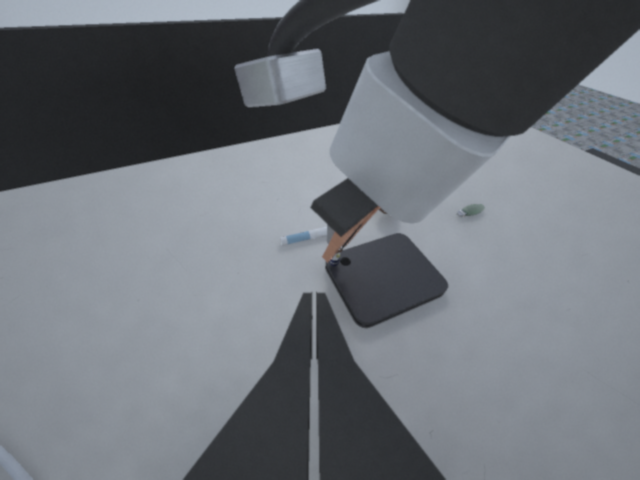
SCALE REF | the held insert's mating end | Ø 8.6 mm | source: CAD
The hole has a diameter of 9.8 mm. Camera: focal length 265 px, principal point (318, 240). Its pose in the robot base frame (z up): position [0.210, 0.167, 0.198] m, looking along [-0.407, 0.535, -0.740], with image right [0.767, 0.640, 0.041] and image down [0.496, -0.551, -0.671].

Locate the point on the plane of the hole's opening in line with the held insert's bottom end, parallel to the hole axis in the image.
(333, 264)

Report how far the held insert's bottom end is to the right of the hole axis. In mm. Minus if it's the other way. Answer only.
-9.7

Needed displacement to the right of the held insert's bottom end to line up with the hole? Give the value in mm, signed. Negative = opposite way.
9.7

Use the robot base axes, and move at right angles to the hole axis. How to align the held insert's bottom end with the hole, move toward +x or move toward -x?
+x

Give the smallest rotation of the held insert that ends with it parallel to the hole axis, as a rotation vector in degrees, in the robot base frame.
[-4, 0, 0]

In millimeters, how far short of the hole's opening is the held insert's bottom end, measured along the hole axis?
2.8 mm

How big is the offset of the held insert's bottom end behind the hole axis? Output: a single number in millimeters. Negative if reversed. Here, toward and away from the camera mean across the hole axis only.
-5.4

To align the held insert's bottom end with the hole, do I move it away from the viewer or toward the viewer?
Away

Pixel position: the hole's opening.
(345, 261)

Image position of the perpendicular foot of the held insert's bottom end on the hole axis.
(345, 259)

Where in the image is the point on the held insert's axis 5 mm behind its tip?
(334, 259)

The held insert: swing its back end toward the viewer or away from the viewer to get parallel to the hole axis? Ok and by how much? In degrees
Hard to tell from this view: somewhere between 4° toward and 30° away. I'd look again from closer, or from another side.

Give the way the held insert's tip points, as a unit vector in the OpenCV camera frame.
[0.00, 0.64, 0.77]

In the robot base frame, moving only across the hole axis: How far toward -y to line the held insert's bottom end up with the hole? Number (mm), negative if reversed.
-9.5

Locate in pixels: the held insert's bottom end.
(334, 262)
